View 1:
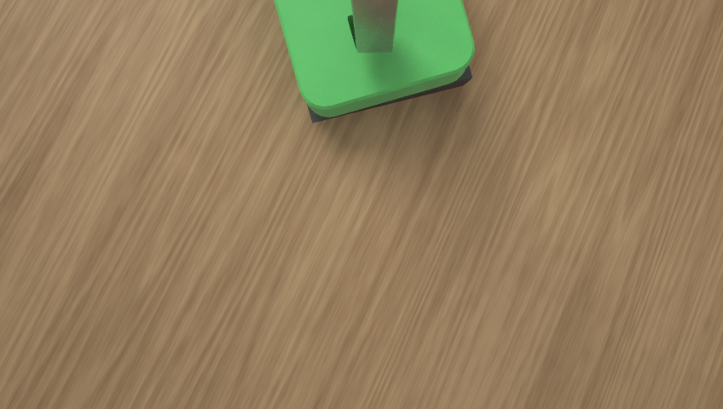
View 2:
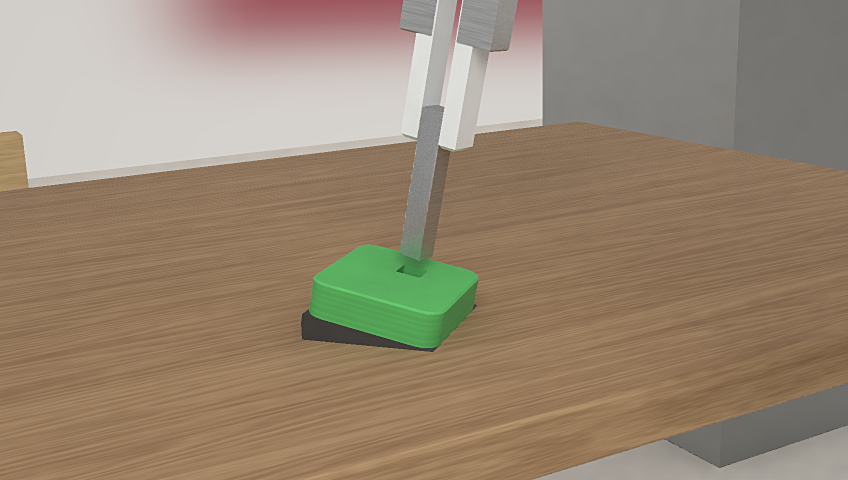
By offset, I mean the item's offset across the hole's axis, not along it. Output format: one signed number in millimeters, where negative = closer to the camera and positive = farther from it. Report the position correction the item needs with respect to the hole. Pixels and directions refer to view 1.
5.3

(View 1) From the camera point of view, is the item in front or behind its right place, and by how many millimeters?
In front, 5.3 mm

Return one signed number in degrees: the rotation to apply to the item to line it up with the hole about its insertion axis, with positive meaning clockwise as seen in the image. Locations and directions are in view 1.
-15

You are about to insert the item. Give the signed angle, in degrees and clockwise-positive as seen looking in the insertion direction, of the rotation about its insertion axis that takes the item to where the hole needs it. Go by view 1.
-15°

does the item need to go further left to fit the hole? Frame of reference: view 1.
yes
